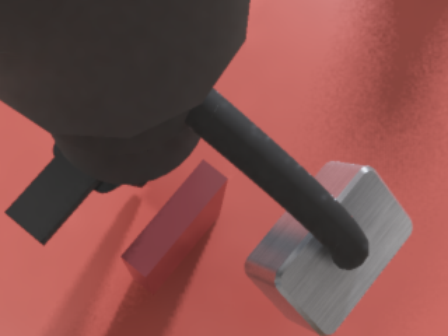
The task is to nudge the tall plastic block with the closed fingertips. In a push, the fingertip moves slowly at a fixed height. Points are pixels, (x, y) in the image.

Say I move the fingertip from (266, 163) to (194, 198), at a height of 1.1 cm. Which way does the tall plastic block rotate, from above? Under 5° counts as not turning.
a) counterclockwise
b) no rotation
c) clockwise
a
